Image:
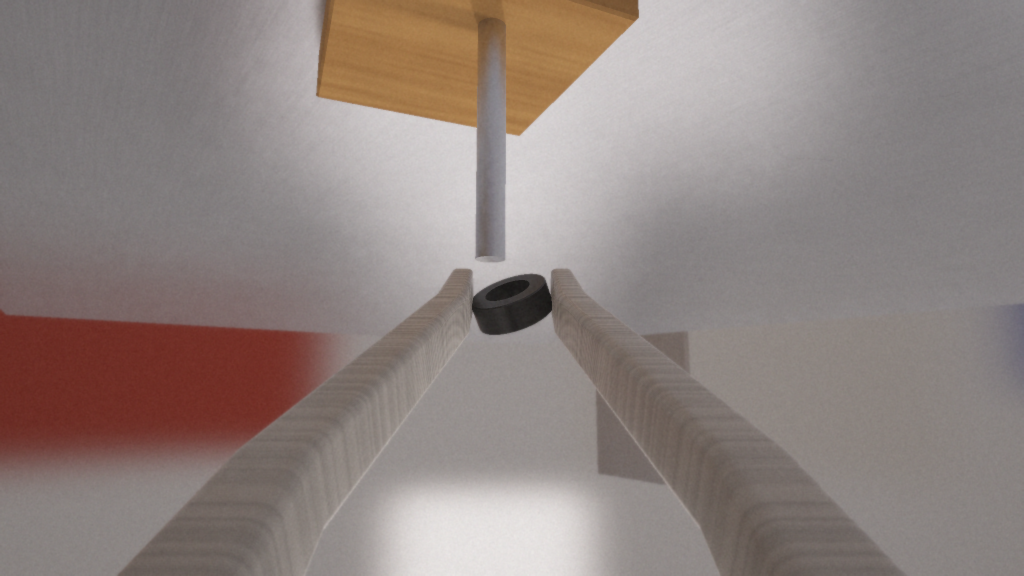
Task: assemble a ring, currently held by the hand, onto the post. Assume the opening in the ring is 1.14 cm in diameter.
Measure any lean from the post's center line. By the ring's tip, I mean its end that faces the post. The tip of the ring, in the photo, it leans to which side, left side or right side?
left
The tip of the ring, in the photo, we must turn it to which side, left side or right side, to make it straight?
right
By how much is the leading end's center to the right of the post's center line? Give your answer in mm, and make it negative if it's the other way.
4.2
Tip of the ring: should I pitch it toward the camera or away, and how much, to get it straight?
Away, 29°
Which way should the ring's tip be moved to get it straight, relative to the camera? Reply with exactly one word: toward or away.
away
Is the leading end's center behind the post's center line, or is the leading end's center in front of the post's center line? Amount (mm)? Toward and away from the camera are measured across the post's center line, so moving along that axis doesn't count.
1.0 mm behind
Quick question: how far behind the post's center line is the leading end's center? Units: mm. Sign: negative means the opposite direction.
1.0
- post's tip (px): (490, 259)
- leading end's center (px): (507, 290)
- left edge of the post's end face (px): (475, 259)
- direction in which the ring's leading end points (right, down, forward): [-0.31, -0.89, -0.32]
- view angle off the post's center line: 77°
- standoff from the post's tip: 7.5 mm
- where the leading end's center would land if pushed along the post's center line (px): (507, 260)
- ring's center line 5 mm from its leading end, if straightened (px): (507, 310)
